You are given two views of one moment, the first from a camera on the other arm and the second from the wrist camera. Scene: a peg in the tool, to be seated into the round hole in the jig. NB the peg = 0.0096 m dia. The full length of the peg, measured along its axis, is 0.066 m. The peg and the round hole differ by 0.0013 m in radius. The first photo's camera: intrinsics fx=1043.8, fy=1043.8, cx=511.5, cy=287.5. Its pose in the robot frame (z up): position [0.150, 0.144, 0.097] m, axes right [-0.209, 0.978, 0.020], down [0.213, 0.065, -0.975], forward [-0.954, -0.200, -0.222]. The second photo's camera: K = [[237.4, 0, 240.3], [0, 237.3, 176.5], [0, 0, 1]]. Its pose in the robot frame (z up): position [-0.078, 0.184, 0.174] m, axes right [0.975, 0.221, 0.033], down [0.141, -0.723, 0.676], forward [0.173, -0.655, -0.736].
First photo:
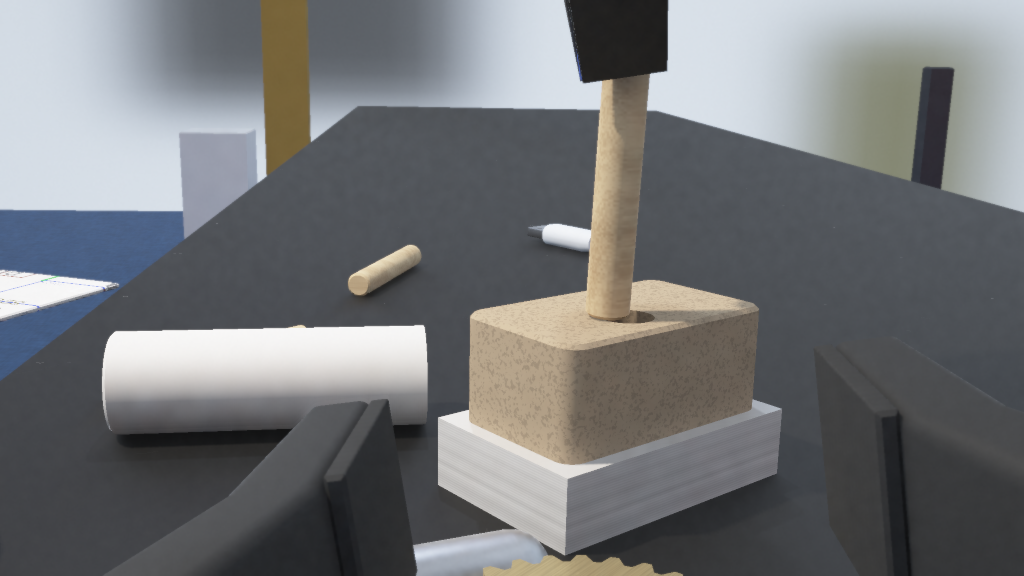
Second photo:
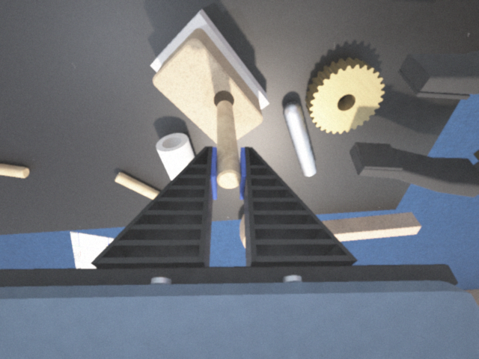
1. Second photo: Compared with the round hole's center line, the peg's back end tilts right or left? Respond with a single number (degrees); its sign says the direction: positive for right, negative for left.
3
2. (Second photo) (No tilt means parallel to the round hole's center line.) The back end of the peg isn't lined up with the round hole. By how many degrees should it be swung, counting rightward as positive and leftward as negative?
-3°
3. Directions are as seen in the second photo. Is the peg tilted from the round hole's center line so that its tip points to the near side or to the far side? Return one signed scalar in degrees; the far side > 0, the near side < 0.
2
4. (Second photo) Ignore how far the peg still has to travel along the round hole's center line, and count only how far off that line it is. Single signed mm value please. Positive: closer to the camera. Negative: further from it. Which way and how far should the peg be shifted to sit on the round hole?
4
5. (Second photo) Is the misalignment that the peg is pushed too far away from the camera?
Yes
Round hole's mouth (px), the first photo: [626, 316]
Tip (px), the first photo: [607, 314]
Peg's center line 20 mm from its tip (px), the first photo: [614, 224]
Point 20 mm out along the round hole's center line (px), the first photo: [630, 225]
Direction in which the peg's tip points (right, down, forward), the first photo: [-0.05, 0.96, 0.27]
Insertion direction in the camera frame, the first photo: [-0.02, 0.97, 0.22]
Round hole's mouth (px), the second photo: [223, 100]
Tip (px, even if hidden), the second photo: [224, 107]
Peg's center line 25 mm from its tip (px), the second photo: [226, 128]
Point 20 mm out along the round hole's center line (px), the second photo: [223, 117]
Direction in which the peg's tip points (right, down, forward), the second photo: [-0.08, -0.65, 0.76]
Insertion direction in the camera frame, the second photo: [-0.03, -0.68, 0.74]
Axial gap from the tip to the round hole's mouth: 0 mm
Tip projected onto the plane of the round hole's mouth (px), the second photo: [224, 107]
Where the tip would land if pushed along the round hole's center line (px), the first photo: [607, 316]
